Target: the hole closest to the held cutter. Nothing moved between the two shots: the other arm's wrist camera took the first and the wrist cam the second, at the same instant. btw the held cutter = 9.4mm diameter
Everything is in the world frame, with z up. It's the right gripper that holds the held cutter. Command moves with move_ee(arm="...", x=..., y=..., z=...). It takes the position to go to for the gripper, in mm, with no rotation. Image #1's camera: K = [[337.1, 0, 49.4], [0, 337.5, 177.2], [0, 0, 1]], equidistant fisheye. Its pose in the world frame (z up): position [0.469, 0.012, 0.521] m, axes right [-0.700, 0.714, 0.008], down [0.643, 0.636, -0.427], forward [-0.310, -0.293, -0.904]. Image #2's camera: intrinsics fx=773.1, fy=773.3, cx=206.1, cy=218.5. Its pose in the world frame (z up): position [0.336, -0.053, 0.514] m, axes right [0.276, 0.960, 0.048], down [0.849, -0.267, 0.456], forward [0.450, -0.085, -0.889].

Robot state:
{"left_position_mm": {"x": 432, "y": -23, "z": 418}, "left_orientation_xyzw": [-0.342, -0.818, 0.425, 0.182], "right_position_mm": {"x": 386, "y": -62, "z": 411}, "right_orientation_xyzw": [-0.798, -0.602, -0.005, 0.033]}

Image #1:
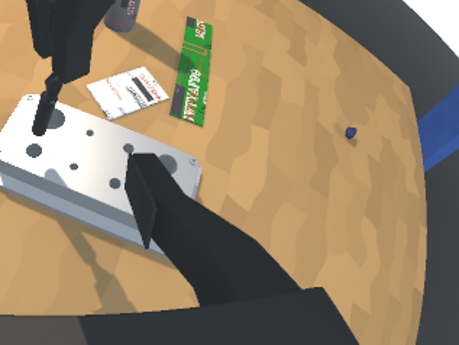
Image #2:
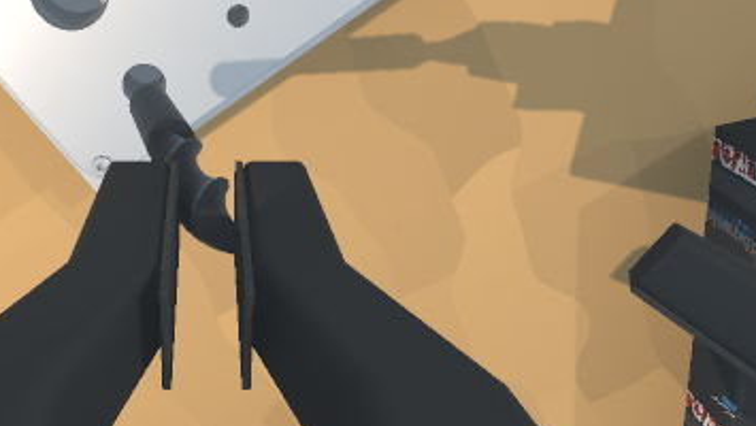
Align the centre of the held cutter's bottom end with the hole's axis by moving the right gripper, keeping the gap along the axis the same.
move_ee(arm="right", x=388, y=-65, z=411)
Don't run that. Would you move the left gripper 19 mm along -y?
move_ee(arm="left", x=432, y=-42, z=418)
